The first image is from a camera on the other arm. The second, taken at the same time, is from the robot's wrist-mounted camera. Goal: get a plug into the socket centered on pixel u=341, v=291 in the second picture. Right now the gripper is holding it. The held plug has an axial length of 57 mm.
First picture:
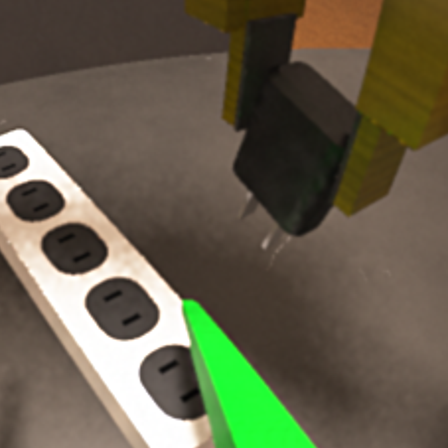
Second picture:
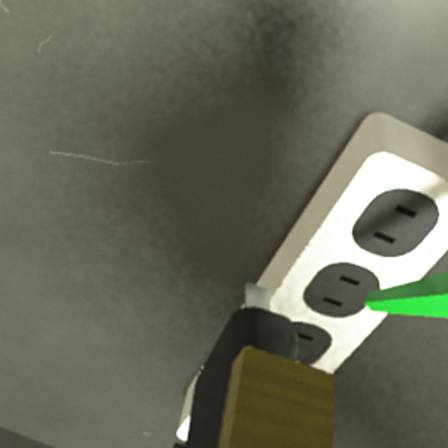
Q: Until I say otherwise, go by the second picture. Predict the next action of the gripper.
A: Tilt the plug's rear end 5° left and 11° away from the camera, pivoting on its tip. Move the plug 0.0274 m right and 0.0343 m away from the camera. Then slide it straight in.
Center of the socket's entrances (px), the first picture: x=121, y=307
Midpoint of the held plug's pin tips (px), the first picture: x=257, y=229
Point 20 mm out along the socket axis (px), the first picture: x=121, y=271
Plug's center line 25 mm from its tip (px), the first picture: x=283, y=179
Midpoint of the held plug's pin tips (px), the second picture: x=248, y=305
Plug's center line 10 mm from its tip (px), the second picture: x=246, y=331
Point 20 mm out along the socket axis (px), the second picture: x=341, y=338
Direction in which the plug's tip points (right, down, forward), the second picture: [-0.09, -0.47, 0.88]
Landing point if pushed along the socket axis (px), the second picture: x=263, y=212
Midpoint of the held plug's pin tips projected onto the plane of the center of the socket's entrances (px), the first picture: x=239, y=300
